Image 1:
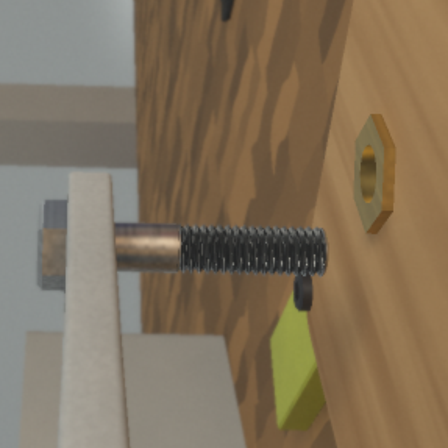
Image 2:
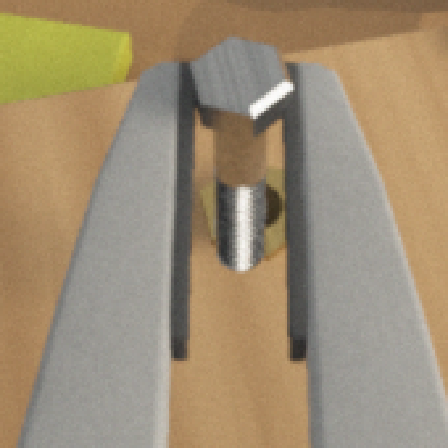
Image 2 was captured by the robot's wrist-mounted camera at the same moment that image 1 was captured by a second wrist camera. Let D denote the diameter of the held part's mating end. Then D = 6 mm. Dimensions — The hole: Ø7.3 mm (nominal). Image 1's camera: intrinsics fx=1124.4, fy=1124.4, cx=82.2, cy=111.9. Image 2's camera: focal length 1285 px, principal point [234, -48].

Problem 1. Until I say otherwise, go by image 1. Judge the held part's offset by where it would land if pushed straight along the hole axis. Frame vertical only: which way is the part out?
Toward the bottom

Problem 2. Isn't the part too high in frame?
No

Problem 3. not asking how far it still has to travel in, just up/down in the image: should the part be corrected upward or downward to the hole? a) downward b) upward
b

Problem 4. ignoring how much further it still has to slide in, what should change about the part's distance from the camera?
make it farther
